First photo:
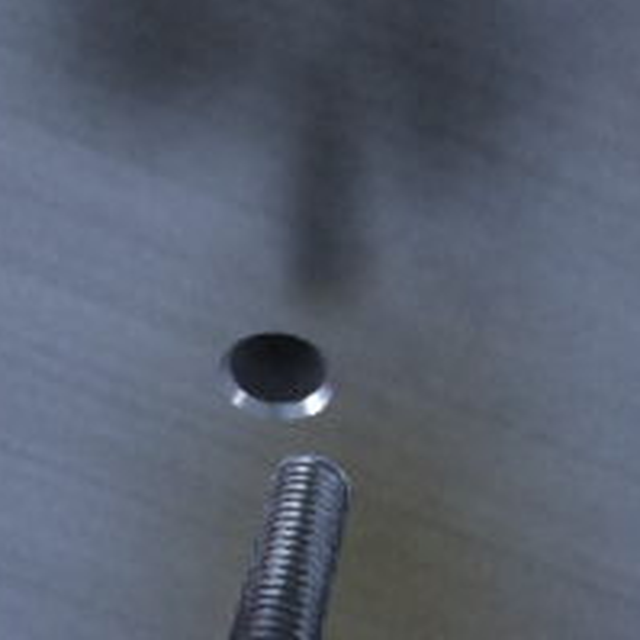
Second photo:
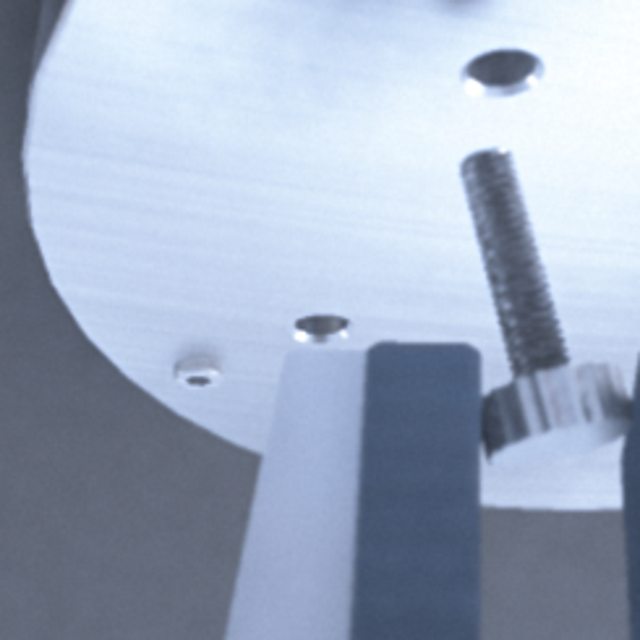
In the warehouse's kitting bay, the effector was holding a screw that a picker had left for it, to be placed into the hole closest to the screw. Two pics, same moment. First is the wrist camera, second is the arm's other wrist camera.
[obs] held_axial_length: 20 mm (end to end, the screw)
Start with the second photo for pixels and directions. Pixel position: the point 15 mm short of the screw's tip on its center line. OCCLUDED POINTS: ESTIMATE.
(540, 365)

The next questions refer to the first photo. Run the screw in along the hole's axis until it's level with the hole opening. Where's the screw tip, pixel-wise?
(316, 379)

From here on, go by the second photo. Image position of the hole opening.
(502, 73)

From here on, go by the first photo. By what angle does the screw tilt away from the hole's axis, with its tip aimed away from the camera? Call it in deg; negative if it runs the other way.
8

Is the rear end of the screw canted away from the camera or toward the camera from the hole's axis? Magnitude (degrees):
8° toward

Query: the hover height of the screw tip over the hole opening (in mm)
6.9

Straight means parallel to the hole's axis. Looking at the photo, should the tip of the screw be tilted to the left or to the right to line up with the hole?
To the left.

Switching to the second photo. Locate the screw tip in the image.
(484, 159)

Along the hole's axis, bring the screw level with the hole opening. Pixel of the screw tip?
(474, 76)

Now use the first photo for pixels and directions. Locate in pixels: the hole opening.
(277, 376)

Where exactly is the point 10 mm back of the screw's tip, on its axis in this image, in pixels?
(276, 634)

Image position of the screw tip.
(311, 484)

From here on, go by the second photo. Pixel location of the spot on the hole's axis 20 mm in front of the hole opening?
(539, 328)

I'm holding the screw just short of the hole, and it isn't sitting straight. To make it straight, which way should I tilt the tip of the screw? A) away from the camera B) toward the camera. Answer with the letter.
A

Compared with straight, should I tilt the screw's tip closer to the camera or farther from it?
Farther from the camera.

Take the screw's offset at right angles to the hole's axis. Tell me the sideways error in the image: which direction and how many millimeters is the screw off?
Left, 2.0 mm

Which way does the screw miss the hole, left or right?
left
